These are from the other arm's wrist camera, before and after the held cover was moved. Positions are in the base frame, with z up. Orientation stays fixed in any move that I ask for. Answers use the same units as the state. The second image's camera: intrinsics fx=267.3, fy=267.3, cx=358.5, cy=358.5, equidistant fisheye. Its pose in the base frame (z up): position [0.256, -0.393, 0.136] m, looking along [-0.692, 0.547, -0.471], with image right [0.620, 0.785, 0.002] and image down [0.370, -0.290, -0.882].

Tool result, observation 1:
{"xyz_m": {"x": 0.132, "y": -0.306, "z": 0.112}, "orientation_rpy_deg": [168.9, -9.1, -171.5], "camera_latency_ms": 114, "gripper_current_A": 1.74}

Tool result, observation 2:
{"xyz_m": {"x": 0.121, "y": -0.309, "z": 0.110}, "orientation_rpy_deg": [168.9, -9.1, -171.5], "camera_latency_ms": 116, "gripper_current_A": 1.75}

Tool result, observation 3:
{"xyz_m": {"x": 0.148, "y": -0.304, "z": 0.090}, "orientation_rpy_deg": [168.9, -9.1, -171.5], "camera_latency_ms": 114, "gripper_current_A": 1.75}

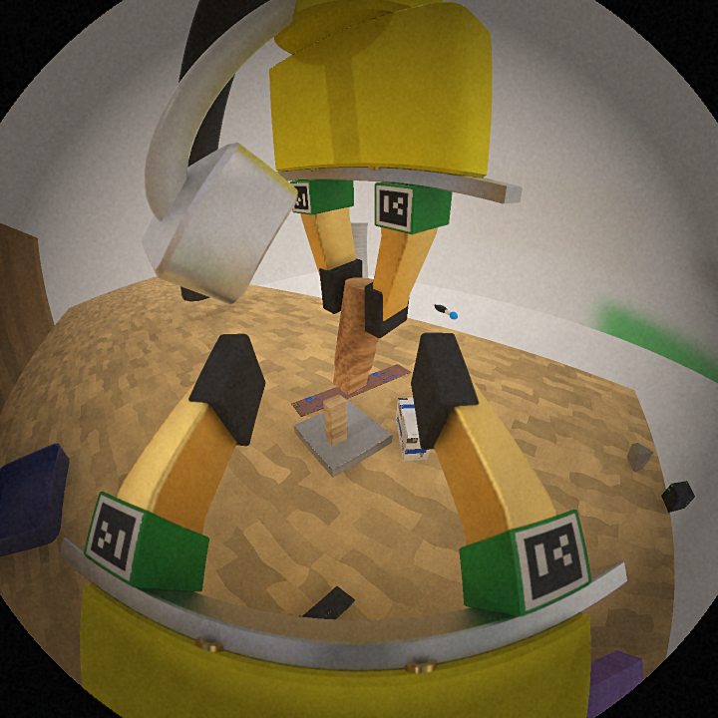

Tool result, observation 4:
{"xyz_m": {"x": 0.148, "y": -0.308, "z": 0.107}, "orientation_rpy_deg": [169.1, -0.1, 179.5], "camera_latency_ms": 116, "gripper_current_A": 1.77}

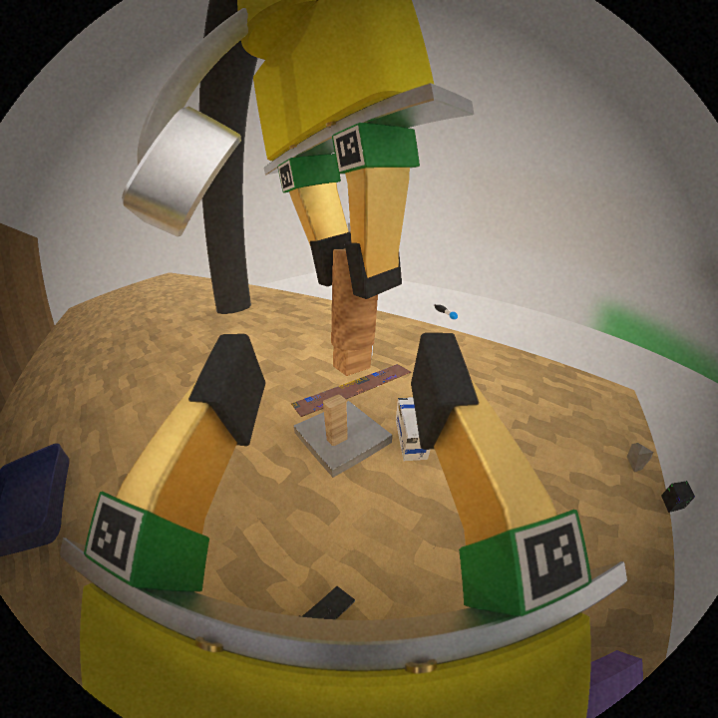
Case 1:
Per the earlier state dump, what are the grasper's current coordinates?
{"x": 0.148, "y": -0.308, "z": 0.107}
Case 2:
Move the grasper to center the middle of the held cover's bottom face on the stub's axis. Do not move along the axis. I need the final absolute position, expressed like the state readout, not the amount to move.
{"x": 0.148, "y": -0.321, "z": 0.107}
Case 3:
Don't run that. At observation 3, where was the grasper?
{"x": 0.148, "y": -0.304, "z": 0.090}
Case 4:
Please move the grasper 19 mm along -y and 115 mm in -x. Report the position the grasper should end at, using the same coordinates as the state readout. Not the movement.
{"x": 0.033, "y": -0.327, "z": 0.107}
